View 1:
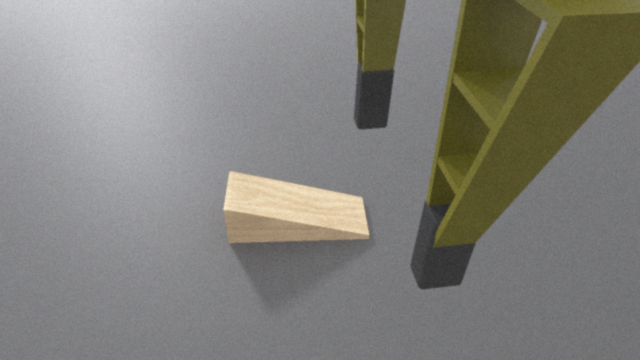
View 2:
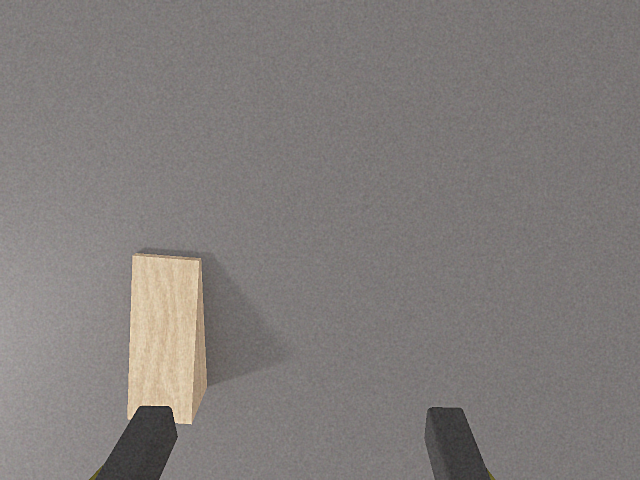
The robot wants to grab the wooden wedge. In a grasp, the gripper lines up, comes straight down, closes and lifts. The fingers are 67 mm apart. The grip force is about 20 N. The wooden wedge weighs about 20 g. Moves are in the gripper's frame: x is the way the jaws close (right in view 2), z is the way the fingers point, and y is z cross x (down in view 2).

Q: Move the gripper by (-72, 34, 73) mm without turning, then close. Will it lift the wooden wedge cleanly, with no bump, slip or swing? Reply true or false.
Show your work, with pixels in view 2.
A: Open fingertips: (97, 352) and (234, 352)
Their height above the table: 12 mm
Way in: clear.
The fingers overlap it by 6 mm from their tips.
Width at the pads: 31 mm
Once gripped, the pads press on it about 5° from head-on.
Weight: about 20 g
Center of mass: (168, 352), 3 mm horizontally from the middle of where it's gripped
The pads can hold that.
Answer: true

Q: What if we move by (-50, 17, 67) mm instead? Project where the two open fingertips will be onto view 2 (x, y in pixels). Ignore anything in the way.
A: (128, 331) and (275, 331)

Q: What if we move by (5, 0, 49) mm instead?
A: (235, 319) and (409, 319)
